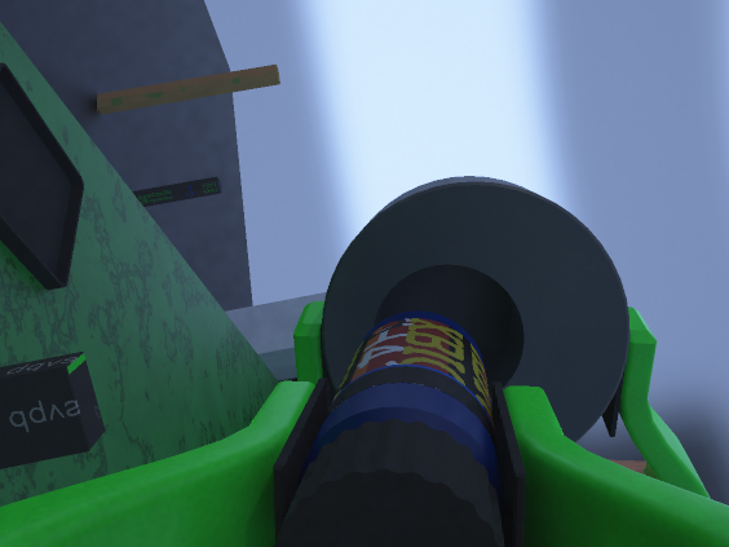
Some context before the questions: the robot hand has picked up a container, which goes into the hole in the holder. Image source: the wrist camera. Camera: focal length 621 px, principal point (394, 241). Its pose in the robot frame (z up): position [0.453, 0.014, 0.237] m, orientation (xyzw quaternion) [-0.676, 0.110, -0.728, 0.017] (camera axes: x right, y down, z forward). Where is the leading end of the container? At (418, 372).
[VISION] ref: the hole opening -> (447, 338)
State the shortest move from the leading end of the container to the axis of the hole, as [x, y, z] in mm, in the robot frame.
[-1.0, 0.8, 6.4]

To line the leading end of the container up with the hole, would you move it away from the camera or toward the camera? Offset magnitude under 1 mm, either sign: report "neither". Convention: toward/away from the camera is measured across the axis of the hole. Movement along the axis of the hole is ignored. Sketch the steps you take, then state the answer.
Leading end at (418, 372), hole at (447, 338)
Gap along the axis ≈ 16.9 mm
Pushed straight in, it lands at (420, 345)
Its miss has a component of 8.0 px away from the camera
Scale that way ≈ 4.17 px/mm
Offset = 8.0 / 4.17 = 1.9 mm
Answer: Toward

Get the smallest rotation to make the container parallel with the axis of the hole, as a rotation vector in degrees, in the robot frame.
[0, 1, 0]

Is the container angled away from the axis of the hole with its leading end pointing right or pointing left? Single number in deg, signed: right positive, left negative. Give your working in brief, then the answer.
Leading end at (418, 372)
50 mm back along its center line: (397, 514)
If it were straight, that would be at (406, 514)
The difference has a component of 9.1 px left
At about 7.95 px/mm, that's 9.1 / 7.95 = 1.1 mm
Its rear end leans asin(1.1 / 50) = 1° that way, so its leading end points right
Answer: +1

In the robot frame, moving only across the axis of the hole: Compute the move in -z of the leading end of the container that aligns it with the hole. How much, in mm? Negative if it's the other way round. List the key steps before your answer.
Move right ≈ 6.2 mm, along [-0.15, -0.18, 0.97]
Move away from the camera ≈ -1.9 mm, along [0.03, -0.98, -0.18]
z: 6.2 × 0.97 + -1.9 × -0.18 = 6.4 mm
Answer: -6.4

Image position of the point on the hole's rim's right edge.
(524, 340)

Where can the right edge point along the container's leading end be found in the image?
(474, 374)

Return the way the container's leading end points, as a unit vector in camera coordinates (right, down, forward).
[0.09, -0.15, 0.98]

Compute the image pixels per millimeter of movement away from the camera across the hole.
4.2
